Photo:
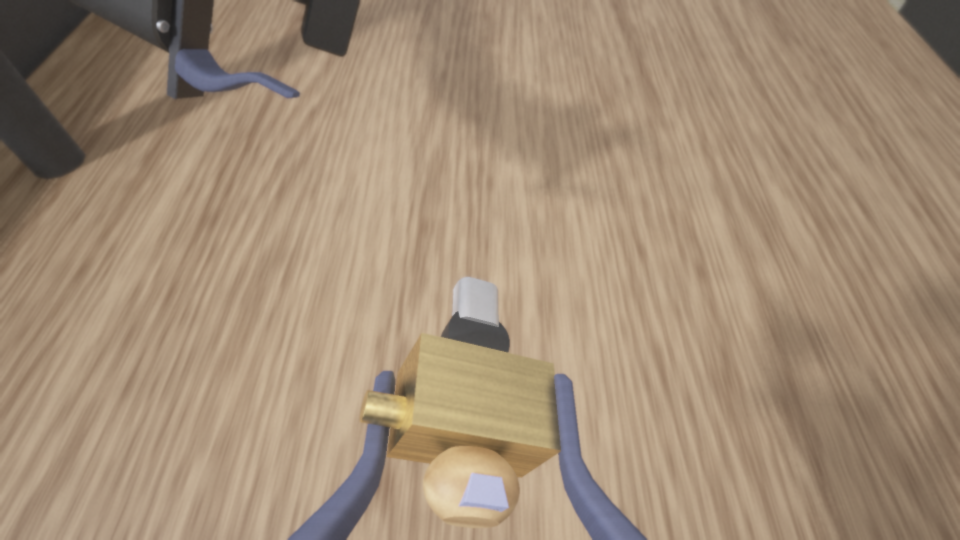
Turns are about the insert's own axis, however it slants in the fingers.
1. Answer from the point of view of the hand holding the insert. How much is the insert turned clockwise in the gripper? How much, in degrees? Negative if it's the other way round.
+22
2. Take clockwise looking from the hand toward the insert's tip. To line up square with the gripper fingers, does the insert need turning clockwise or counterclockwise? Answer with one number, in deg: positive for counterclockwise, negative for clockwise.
+22
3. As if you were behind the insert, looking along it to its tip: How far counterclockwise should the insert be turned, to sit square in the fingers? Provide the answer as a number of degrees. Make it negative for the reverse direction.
+22
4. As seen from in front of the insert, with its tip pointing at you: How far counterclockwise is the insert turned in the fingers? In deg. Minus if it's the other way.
+22
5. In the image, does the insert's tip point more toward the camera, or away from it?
Away
